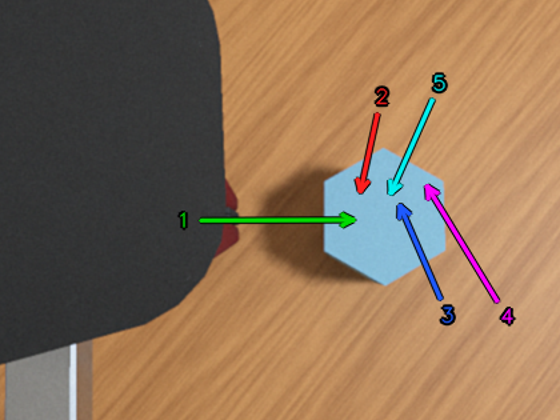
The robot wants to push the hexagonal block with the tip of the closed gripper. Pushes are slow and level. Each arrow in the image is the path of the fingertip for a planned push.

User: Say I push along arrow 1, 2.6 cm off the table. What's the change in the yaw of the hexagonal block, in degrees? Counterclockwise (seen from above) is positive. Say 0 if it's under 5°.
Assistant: 0
